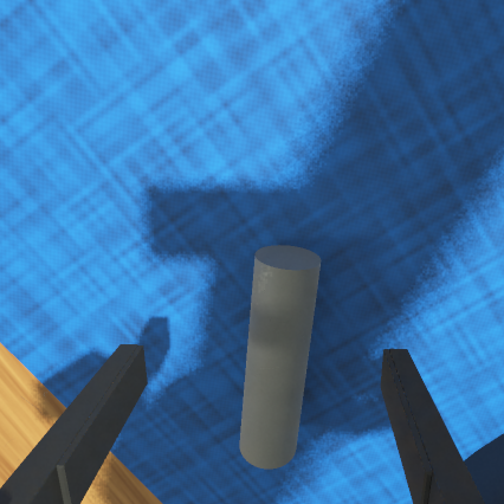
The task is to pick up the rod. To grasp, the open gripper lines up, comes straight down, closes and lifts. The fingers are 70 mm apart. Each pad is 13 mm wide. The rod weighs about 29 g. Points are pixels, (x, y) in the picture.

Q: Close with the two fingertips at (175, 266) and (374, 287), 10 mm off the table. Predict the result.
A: It's held firmly, and lifts cleanly.
